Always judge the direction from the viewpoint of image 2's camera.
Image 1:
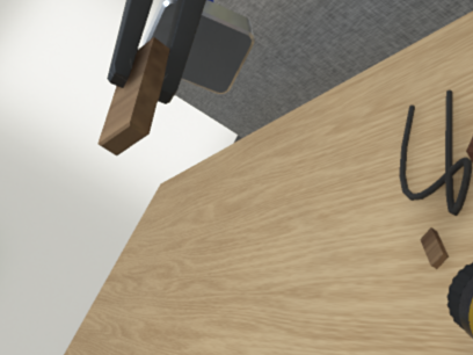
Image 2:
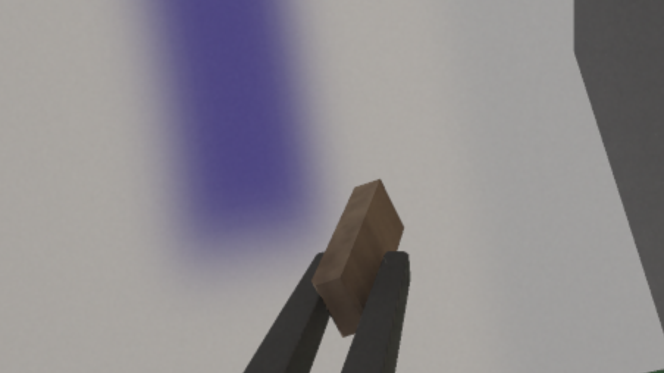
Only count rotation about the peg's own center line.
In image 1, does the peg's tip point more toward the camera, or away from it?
toward
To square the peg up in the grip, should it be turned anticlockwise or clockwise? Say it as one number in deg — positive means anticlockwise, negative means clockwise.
-20.1
